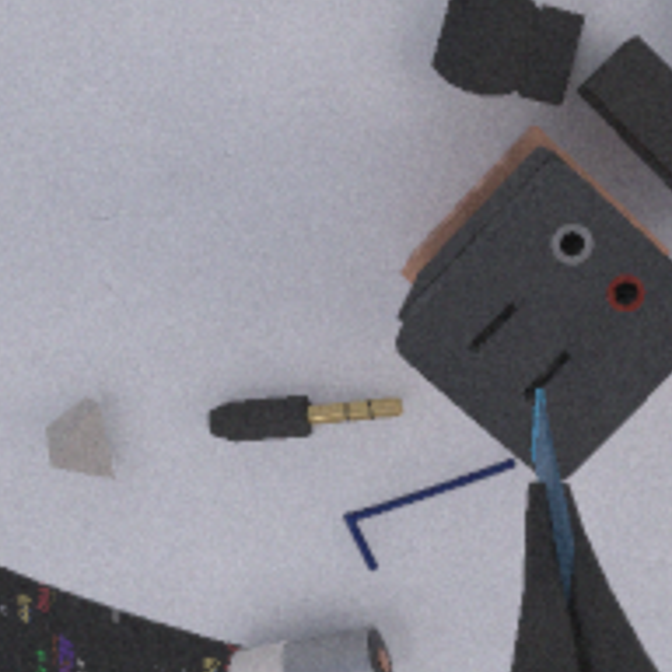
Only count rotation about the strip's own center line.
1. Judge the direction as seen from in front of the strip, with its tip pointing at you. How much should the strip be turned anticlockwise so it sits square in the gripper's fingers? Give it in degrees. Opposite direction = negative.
0

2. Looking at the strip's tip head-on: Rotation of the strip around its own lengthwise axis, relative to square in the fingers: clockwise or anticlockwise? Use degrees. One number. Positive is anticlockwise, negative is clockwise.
0
